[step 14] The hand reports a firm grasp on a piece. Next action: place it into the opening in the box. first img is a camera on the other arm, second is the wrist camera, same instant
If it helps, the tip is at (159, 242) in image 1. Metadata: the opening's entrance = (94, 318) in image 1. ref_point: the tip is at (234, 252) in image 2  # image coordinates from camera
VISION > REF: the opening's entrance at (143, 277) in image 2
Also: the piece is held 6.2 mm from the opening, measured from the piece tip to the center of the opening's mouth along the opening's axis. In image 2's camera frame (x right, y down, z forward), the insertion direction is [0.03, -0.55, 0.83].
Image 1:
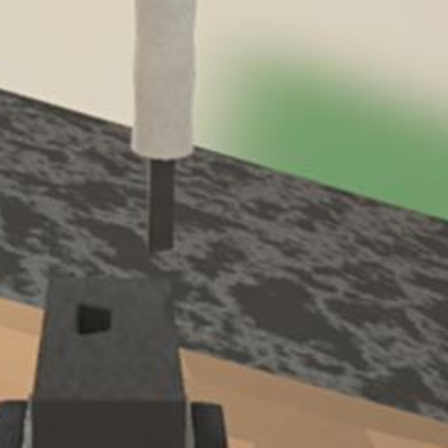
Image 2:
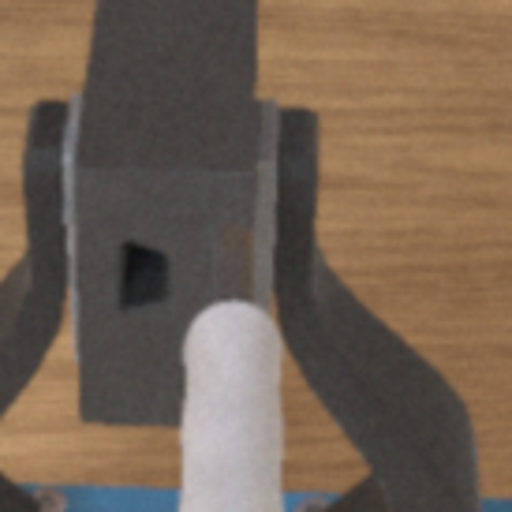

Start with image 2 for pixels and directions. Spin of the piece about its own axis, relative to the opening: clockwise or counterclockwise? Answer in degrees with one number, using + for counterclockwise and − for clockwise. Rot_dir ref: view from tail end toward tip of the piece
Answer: 0

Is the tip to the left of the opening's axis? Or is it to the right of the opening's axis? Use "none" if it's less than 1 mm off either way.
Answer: right

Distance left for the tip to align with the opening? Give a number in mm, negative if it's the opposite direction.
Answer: +7.7

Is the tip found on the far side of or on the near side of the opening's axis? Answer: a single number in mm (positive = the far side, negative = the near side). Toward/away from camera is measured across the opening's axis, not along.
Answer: -8.5

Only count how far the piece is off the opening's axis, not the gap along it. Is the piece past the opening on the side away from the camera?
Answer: No
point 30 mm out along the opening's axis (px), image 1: (94, 69)
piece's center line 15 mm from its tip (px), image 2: (233, 373)
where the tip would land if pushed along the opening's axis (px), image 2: (236, 207)
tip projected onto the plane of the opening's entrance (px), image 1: (159, 289)

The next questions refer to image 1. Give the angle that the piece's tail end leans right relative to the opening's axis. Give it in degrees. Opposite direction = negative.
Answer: +1
